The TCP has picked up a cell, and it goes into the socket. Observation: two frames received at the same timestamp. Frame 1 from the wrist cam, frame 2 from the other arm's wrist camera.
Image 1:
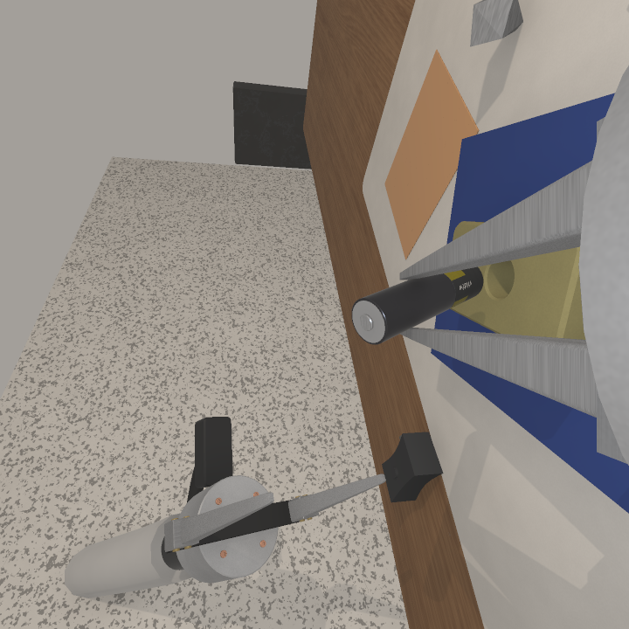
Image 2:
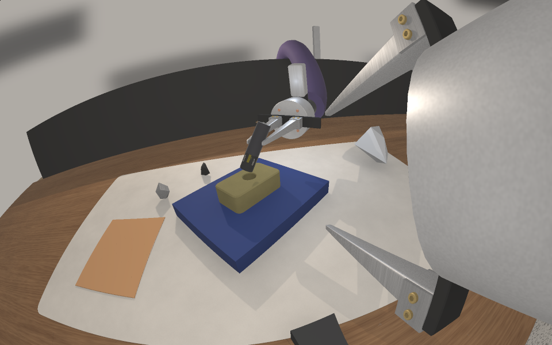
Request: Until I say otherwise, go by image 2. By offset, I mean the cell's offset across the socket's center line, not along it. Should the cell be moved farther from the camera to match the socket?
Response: Yes
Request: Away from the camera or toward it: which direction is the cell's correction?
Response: Away from the camera.
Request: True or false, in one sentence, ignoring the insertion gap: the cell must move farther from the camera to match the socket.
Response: True, it must move farther from the camera.
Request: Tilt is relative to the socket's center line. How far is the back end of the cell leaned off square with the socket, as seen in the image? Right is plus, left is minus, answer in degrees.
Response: 28°
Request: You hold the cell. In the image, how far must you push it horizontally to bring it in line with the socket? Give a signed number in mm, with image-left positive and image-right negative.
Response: -3 mm
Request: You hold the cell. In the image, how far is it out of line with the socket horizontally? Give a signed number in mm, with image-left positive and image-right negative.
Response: +3 mm
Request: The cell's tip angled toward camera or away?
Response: toward
